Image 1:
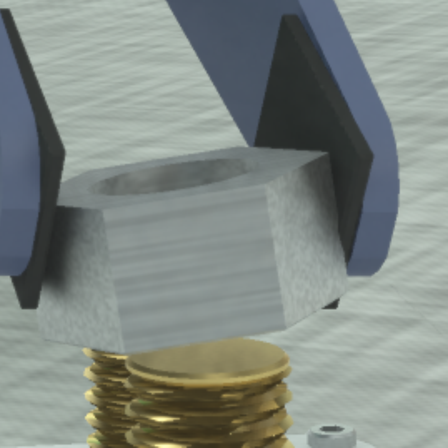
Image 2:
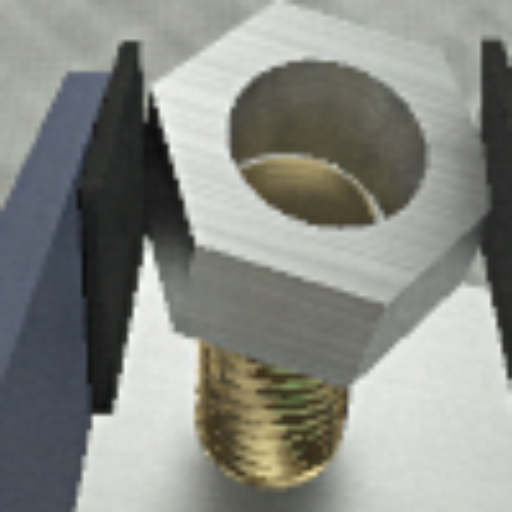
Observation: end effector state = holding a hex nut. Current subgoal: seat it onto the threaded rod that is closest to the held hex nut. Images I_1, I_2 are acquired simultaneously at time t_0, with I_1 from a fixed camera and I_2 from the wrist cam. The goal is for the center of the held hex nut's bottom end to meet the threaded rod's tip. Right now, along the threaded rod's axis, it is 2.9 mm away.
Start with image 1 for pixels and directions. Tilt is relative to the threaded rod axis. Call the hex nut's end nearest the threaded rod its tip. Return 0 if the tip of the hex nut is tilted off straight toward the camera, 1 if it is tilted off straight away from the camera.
0
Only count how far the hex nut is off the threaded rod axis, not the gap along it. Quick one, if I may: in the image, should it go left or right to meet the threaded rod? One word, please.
right
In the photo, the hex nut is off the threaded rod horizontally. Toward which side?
The left side
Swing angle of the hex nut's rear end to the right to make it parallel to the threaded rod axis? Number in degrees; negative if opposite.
+7
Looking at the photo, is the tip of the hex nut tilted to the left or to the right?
To the right.
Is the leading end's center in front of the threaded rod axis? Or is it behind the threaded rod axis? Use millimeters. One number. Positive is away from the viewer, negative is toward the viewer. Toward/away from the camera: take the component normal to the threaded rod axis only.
+3.1
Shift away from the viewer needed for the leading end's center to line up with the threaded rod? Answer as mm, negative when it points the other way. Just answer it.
-3.1
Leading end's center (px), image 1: (195, 317)
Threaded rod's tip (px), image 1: (207, 354)
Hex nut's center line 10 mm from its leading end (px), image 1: (179, 214)
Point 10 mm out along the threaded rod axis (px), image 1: (204, 250)
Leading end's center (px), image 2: (296, 232)
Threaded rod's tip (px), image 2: (293, 221)
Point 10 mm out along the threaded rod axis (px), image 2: (301, 149)
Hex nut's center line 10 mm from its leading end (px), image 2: (318, 166)
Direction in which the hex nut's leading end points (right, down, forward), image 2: [-0.17, 0.69, 0.70]
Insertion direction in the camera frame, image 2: [-0.06, 0.75, 0.66]
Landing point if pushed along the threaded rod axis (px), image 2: (293, 252)
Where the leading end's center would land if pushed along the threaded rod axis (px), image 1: (195, 346)
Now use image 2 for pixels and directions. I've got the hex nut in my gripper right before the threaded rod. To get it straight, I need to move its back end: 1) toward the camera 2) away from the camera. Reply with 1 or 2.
2
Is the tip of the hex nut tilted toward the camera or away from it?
away
